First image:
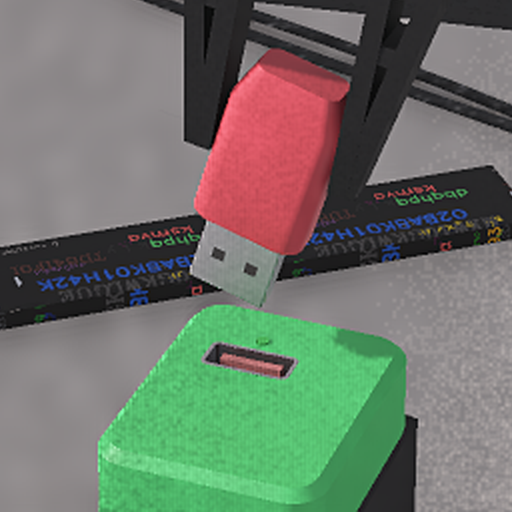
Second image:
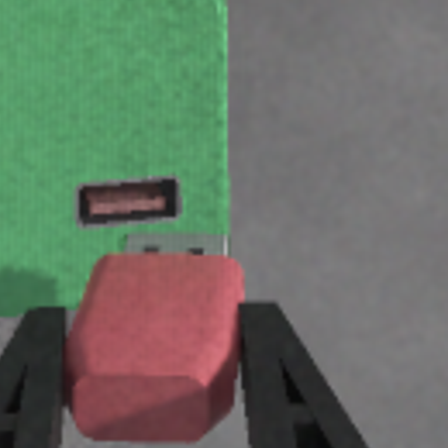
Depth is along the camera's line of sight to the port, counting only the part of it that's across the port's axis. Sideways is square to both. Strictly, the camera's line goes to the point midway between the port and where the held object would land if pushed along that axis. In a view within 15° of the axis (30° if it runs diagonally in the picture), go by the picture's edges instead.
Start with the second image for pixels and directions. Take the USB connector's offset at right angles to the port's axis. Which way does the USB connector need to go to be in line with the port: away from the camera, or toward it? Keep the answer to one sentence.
It needs to go toward the camera.
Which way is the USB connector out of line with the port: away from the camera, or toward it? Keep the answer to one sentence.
It is out of line away from the camera.
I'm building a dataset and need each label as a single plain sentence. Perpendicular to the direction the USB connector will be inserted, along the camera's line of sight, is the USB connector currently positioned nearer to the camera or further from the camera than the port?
It is positioned further from the camera.
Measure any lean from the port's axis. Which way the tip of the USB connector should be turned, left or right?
It should be turned to the left.
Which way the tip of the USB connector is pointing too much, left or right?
It points too much to the right.
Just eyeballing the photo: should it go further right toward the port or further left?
It should go further left.
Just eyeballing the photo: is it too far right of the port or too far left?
It's too far right.
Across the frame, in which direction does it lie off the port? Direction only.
right
